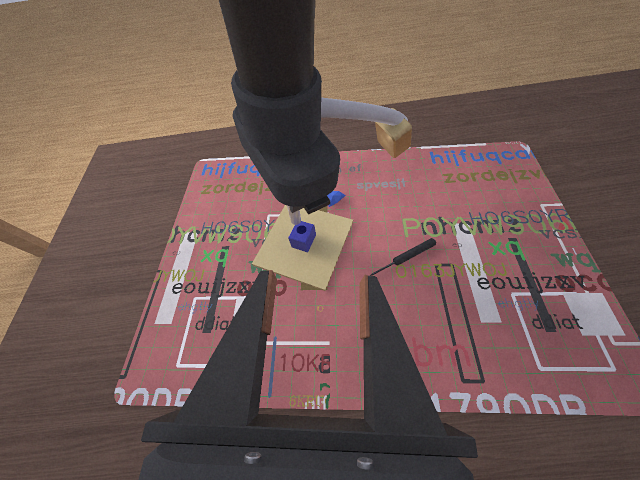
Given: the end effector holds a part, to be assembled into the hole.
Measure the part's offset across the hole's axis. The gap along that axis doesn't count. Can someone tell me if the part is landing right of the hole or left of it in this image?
It's landing left of it.
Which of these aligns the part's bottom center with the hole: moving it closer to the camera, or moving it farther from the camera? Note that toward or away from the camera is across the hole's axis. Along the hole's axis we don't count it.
closer
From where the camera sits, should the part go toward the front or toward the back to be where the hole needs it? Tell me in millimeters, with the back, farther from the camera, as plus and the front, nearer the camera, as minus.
-6.4 mm
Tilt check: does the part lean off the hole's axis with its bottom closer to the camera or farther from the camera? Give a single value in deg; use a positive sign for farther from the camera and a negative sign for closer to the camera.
6
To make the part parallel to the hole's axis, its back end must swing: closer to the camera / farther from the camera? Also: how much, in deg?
farther, 6°
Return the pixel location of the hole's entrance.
[301, 229]
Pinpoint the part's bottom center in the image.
[296, 220]
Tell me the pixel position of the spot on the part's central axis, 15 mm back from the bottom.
[294, 214]
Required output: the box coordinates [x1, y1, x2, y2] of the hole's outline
[296, 225, 306, 233]
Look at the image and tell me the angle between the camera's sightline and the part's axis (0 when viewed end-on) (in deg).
30°
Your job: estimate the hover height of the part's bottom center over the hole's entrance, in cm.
1.42 cm
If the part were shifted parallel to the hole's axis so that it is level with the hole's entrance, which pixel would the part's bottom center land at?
[297, 226]
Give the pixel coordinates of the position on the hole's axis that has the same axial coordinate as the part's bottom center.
[299, 223]
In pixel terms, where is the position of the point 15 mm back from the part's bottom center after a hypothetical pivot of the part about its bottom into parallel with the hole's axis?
[293, 213]
